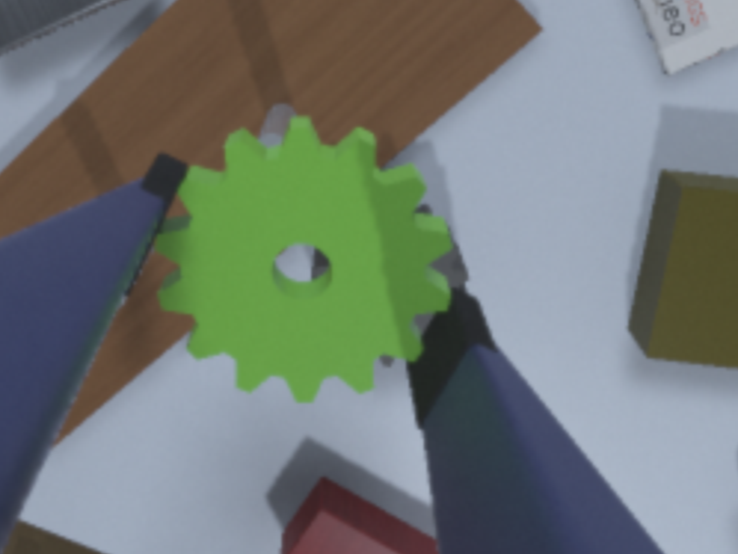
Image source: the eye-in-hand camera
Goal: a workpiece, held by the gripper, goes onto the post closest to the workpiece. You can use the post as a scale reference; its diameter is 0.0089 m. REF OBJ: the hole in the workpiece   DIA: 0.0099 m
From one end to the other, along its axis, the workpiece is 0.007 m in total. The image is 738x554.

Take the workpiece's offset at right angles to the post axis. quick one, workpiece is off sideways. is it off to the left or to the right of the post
to the right
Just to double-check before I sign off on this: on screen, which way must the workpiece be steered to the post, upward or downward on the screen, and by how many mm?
Downward, 1.8 mm
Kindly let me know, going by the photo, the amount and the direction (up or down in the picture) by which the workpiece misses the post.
Up, 1.8 mm
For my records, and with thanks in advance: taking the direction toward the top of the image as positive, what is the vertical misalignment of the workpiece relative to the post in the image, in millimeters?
+1.8 mm
